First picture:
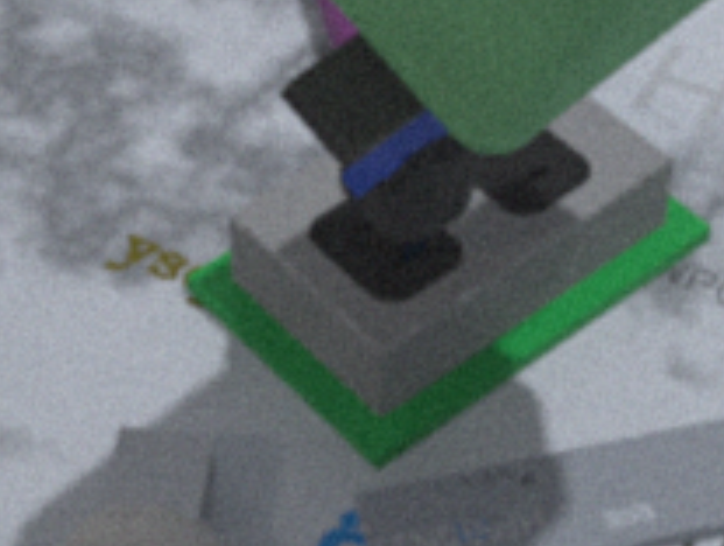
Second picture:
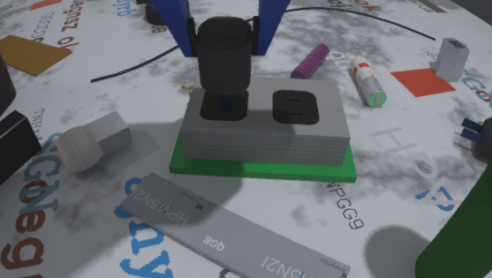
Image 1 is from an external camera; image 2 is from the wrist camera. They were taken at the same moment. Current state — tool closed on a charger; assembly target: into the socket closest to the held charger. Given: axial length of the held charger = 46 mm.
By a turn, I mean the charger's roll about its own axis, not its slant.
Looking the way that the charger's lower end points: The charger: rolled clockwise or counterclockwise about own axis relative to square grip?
clockwise
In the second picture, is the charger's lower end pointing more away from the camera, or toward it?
away
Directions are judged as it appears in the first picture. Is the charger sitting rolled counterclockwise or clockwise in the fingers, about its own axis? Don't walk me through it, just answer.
clockwise
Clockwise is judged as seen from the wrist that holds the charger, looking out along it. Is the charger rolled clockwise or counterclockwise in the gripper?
clockwise
